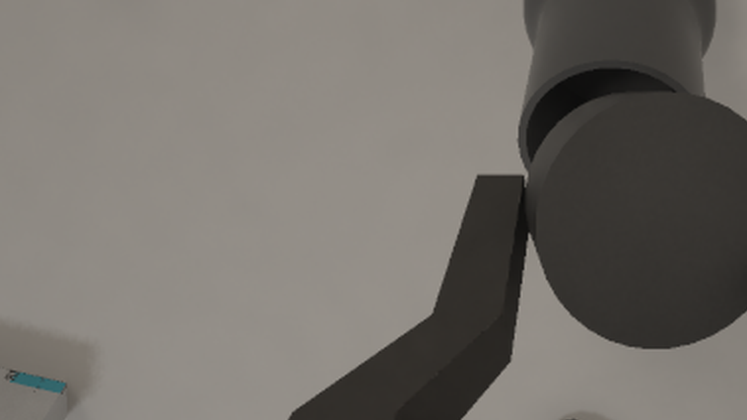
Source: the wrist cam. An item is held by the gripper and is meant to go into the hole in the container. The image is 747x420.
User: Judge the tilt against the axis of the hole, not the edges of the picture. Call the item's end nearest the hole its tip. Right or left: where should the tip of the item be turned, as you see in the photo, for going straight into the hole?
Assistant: right
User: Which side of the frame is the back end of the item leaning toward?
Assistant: Right
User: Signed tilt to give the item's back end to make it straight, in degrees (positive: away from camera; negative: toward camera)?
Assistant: +30°
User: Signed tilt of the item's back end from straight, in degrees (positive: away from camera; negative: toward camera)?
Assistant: -30°
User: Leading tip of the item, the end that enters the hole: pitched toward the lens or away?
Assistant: Away
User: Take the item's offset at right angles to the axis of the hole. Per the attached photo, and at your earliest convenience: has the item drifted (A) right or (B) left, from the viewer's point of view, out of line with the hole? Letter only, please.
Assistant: B
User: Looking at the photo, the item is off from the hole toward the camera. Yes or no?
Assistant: Yes
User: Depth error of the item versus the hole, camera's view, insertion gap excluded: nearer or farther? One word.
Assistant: nearer
